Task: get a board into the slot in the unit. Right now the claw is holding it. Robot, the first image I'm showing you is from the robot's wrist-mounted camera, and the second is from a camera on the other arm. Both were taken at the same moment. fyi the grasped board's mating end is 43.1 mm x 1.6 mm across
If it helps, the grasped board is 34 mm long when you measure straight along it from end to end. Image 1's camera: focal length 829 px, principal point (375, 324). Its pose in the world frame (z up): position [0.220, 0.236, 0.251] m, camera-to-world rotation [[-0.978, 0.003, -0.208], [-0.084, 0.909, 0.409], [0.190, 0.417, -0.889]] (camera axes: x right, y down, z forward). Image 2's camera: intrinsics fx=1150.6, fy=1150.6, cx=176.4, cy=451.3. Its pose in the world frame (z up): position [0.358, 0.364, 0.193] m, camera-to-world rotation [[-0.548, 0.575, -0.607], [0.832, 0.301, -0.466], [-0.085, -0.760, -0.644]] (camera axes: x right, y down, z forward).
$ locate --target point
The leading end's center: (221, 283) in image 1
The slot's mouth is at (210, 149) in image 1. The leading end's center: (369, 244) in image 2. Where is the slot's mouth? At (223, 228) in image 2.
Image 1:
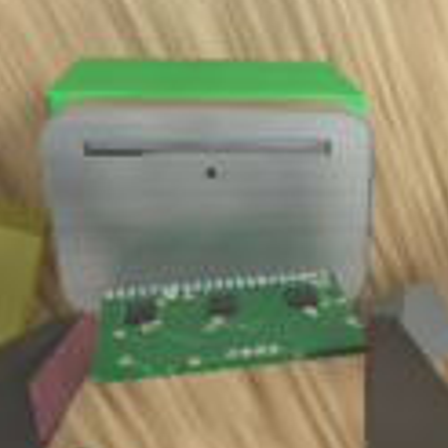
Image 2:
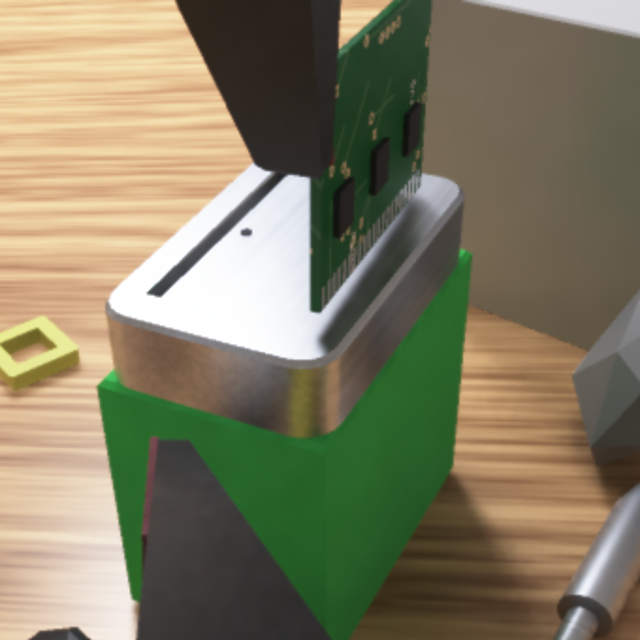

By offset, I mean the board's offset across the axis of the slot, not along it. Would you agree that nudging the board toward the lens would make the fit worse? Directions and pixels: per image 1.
No
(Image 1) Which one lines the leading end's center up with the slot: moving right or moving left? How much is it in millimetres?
left, 0.5 mm
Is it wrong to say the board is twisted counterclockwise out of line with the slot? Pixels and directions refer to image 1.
No
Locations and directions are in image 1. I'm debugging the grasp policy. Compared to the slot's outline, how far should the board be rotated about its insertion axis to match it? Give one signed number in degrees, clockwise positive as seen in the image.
3°
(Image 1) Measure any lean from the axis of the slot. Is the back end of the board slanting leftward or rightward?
It slants rightward.
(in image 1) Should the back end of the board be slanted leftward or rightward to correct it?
It should be slanted leftward.
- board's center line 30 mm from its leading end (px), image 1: (232, 352)
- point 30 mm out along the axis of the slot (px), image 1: (212, 195)
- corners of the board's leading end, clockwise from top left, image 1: (105, 290), (330, 270), (330, 277), (106, 298)
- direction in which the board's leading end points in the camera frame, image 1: [-0.23, -0.41, 0.88]
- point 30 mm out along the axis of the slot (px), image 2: (211, 48)
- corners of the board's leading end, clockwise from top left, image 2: (410, 186), (419, 187), (321, 313), (310, 311)
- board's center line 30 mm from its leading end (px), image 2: (376, 51)
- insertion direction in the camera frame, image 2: [0.09, 0.76, 0.64]
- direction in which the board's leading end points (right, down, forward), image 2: [0.07, 0.78, 0.62]
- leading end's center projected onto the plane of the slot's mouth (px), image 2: (369, 256)
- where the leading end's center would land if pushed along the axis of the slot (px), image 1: (221, 279)
